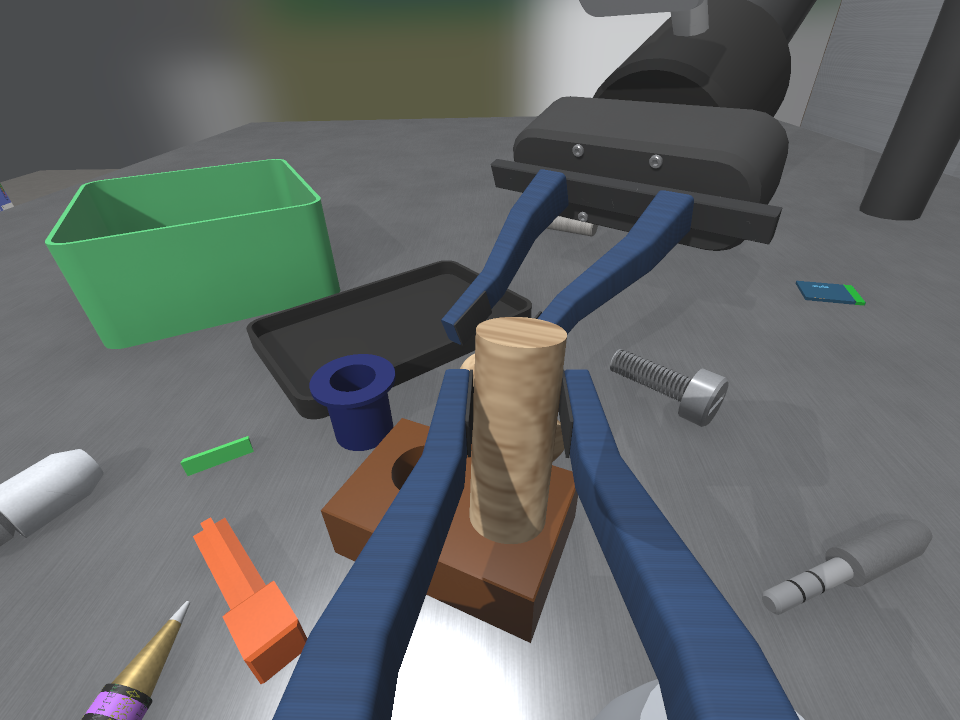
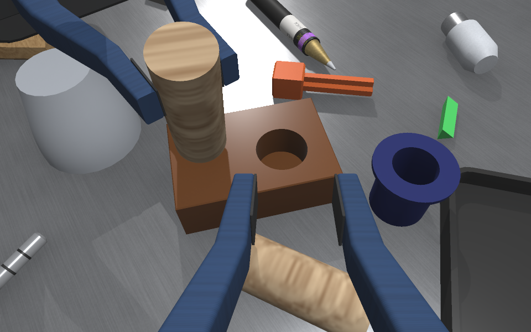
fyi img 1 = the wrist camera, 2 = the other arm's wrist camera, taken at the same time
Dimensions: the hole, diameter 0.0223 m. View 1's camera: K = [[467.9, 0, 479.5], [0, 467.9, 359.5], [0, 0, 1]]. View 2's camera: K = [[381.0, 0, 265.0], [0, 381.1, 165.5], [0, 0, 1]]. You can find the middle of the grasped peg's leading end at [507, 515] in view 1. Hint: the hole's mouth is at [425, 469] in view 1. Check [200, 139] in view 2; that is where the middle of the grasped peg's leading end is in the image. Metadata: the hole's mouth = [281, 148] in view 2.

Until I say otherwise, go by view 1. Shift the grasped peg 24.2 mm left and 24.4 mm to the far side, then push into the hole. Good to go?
No. Swing the grasped peg's back end 4° left and 11° to the near side, pivoting on its tip. Then make that move, and push it straight in.
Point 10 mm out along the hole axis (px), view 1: [422, 448]
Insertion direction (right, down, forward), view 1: [0.03, 0.82, 0.57]
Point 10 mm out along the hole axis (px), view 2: [282, 133]
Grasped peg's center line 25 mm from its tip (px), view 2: [193, 107]
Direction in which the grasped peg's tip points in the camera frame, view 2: [-0.06, 0.40, 0.91]
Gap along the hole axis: 5.0 mm
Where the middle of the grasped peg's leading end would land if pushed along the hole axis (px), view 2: [202, 146]
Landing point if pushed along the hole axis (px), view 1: [507, 526]
